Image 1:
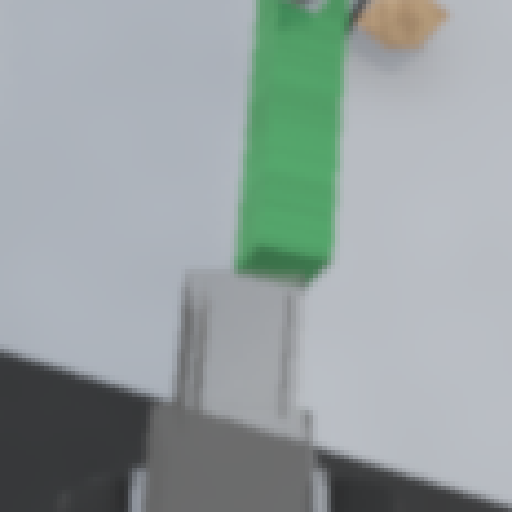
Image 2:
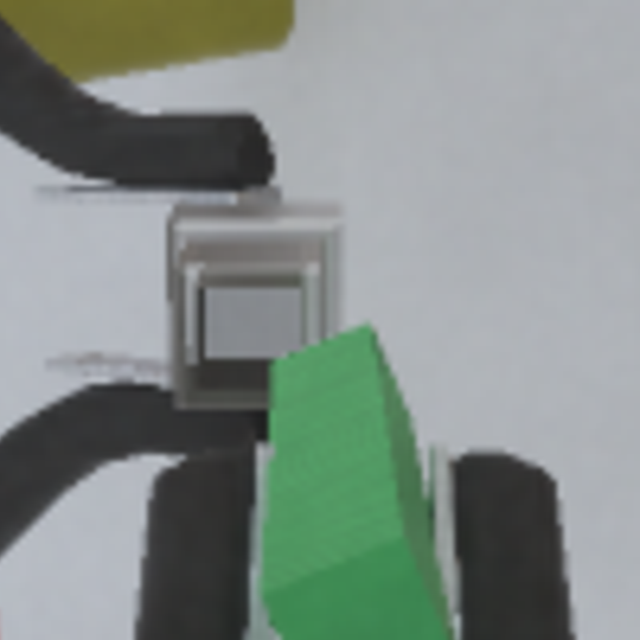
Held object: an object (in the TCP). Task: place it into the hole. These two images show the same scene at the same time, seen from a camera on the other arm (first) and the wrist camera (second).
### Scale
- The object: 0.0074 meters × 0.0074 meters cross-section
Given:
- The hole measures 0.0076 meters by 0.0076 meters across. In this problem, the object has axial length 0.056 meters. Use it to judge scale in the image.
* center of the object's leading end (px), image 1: x=282, y=267
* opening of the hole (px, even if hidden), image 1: x=248, y=292
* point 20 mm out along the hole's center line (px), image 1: x=264, y=97
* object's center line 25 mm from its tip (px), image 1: x=299, y=41
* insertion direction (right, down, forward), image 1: [-0.08, 0.92, -0.40]
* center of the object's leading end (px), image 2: x=342, y=389
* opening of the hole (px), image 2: x=247, y=338
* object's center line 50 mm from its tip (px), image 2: x=358, y=598
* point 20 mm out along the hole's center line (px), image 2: x=235, y=399
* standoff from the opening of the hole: 5.5 mm
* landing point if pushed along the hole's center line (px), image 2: x=342, y=373
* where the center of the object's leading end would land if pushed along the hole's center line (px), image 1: x=278, y=321
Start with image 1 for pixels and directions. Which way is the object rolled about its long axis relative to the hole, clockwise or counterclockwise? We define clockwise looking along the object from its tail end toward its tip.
counterclockwise
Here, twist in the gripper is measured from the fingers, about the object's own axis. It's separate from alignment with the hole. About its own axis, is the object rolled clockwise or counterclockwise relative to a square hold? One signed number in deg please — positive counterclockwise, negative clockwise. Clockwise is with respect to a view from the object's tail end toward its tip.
22.2
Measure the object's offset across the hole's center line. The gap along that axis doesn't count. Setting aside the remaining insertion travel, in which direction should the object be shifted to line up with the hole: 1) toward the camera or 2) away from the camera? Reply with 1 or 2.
1
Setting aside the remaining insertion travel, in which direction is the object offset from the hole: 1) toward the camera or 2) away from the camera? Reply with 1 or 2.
2
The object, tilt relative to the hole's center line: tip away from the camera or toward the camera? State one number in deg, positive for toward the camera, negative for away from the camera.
1.1
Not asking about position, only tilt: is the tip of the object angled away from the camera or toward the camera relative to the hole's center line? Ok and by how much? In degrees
toward, 1.1°
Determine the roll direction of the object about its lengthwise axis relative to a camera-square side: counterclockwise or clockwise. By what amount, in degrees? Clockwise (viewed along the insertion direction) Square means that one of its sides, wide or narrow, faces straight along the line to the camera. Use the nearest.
counterclockwise, 18.8°
